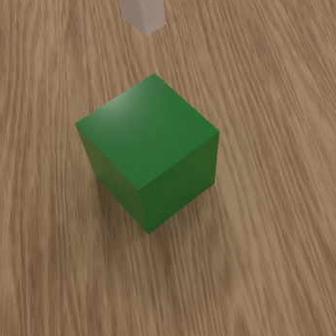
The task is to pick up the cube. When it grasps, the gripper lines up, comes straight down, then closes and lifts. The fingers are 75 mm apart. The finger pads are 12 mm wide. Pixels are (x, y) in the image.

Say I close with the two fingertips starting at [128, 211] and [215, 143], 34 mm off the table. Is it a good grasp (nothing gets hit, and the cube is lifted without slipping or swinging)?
Yes.
